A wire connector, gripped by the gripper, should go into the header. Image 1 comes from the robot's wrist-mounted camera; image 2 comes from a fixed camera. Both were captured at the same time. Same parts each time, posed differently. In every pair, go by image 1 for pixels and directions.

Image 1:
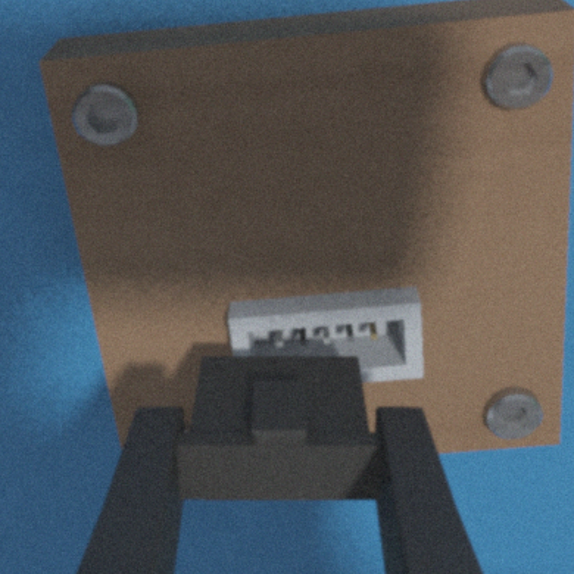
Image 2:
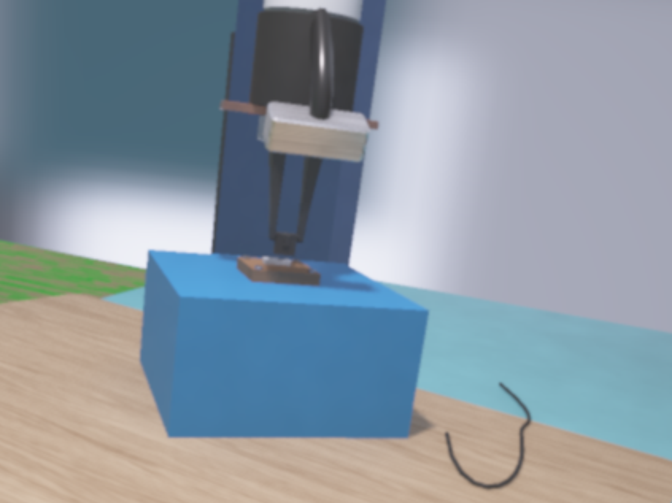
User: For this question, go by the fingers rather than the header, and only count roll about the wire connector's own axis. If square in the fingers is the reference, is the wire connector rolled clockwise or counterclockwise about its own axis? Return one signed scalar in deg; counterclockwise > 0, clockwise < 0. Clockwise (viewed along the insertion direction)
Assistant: 0
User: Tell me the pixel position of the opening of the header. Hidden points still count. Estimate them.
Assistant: (327, 348)
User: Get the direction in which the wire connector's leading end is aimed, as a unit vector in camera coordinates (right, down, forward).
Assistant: [0.00, -0.36, 0.93]
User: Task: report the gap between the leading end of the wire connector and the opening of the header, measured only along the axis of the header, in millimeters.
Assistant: 4

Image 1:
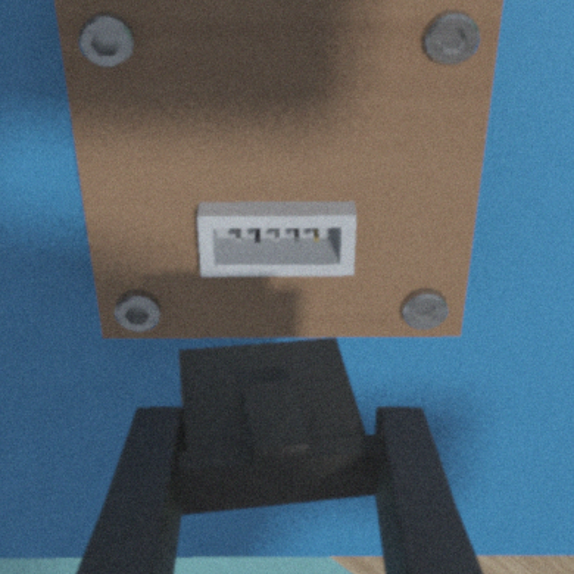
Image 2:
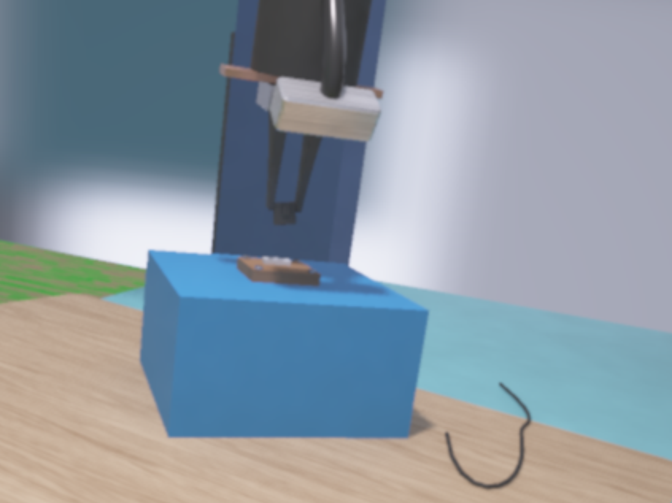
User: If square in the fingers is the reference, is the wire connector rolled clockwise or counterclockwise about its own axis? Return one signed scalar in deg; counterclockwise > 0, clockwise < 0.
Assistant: -1
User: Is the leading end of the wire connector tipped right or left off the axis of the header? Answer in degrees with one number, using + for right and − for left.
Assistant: -8
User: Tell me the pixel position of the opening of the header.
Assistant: (277, 246)
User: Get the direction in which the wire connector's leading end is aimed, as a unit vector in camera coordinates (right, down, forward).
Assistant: [-0.15, -0.53, 0.84]
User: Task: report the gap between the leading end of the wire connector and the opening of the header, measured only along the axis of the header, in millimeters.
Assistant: 26

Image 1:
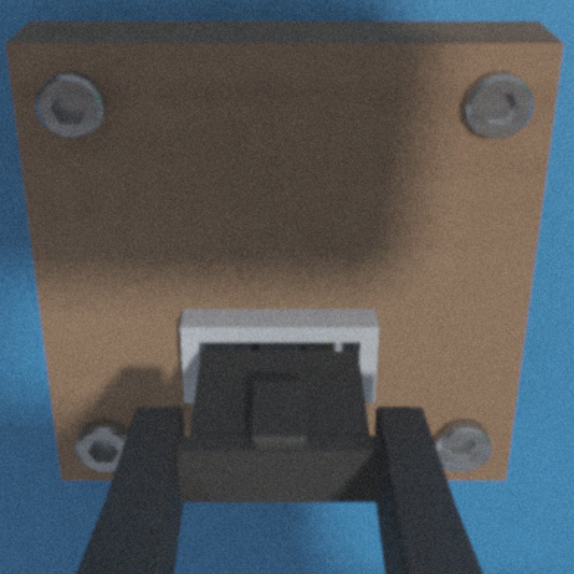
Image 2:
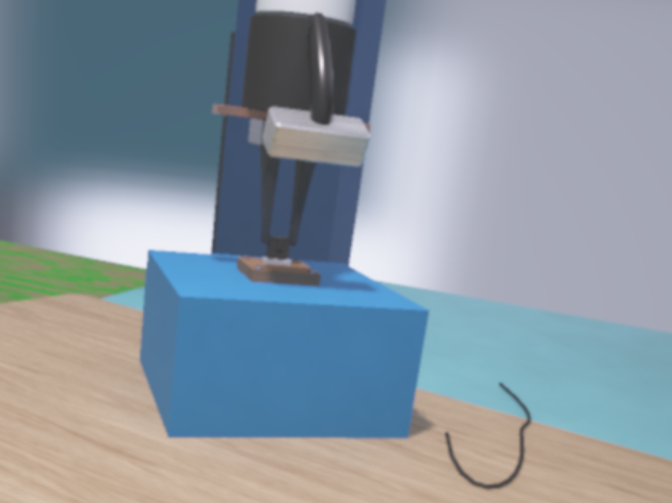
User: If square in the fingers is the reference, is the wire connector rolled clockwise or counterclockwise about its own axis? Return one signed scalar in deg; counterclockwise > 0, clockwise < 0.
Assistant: 0
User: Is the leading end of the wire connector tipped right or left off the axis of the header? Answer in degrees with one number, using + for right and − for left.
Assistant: 0
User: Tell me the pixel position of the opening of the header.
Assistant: (279, 365)
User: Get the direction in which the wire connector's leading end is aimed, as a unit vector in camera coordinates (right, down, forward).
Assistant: [0.00, -0.42, 0.91]
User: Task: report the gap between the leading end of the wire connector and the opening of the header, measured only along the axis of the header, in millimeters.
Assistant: 1

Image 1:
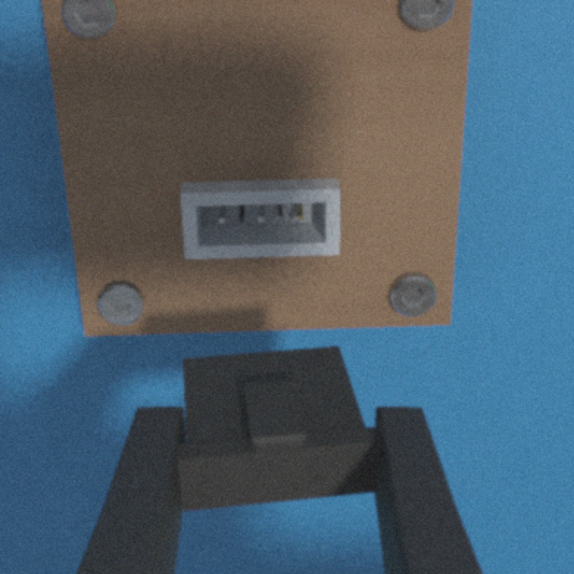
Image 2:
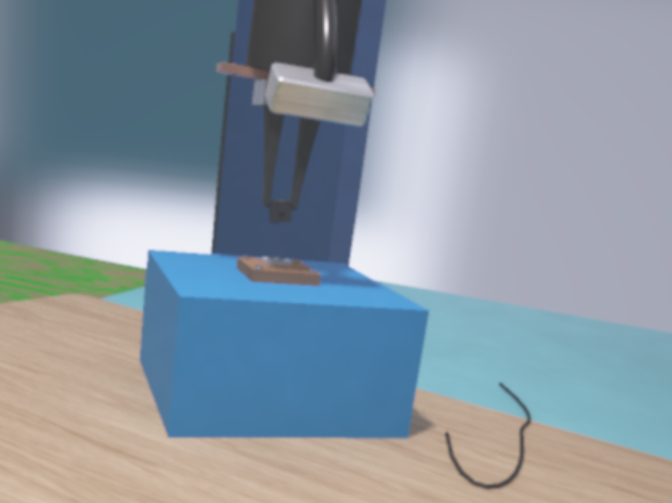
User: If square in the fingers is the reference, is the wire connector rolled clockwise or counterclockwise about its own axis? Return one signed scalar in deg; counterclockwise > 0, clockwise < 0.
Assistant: 1
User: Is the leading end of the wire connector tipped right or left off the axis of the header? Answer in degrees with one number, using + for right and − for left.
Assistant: -5
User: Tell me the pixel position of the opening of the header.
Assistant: (261, 224)
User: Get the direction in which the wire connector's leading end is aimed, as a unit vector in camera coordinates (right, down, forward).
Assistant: [-0.12, -0.41, 0.90]
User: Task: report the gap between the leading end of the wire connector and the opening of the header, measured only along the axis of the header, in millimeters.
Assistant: 27

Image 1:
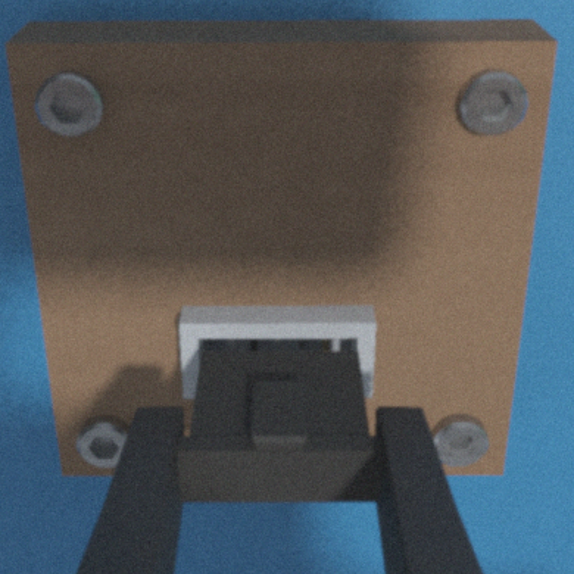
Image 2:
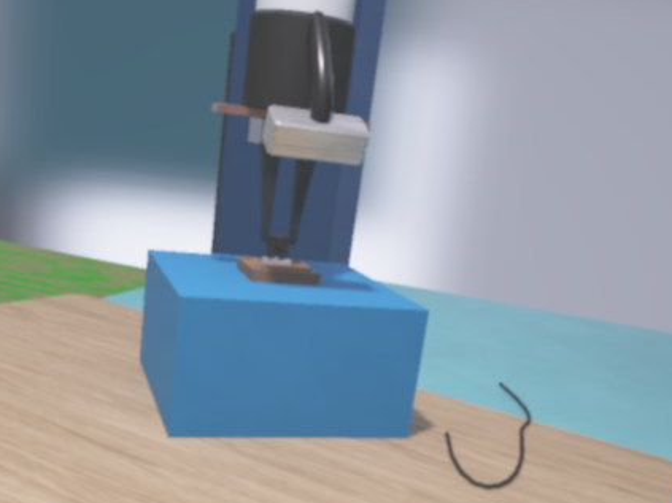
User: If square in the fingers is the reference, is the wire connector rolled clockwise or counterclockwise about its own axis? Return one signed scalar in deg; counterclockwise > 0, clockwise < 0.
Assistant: 0
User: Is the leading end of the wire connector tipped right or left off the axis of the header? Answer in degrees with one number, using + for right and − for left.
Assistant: 0
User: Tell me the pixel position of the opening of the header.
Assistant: (277, 361)
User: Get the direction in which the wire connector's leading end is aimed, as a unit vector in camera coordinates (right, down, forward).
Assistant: [0.00, -0.42, 0.91]
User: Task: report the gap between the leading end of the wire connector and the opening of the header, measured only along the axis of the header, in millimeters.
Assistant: 2
